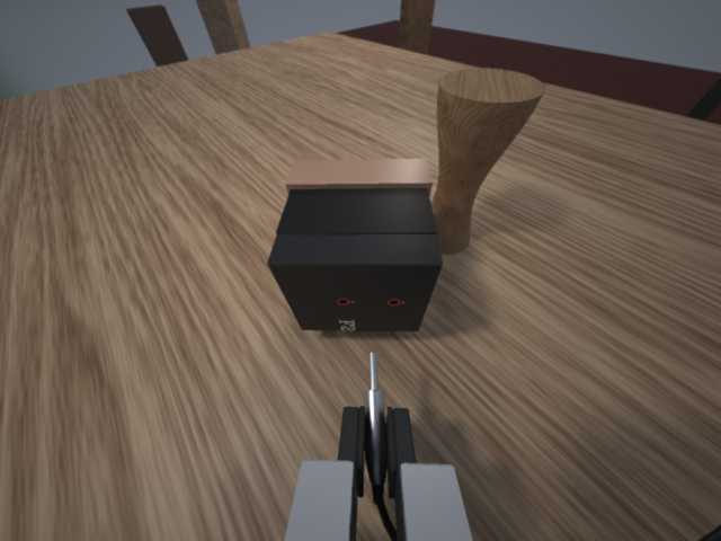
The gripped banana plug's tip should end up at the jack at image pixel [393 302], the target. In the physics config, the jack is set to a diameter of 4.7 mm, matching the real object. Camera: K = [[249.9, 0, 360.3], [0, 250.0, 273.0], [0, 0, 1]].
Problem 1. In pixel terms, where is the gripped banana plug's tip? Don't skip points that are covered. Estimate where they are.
(372, 352)
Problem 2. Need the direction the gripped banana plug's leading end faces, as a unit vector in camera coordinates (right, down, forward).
[-0.01, -0.84, 0.55]
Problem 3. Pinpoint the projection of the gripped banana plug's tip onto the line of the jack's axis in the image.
(396, 351)
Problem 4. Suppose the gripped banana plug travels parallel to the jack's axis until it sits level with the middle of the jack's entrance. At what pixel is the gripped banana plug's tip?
(372, 302)
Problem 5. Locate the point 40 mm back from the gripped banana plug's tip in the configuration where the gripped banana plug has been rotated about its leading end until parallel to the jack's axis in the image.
(372, 451)
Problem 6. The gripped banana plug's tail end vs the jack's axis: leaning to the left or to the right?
Right
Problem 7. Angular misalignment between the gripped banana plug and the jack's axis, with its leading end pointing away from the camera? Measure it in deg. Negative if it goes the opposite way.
-4
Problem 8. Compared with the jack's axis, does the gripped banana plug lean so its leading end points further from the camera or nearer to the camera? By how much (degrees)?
Nearer, 4°
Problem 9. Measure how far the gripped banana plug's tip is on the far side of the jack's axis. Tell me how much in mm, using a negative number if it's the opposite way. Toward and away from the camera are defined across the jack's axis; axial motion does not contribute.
0.3
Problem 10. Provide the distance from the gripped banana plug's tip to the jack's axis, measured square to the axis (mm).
11.9 mm
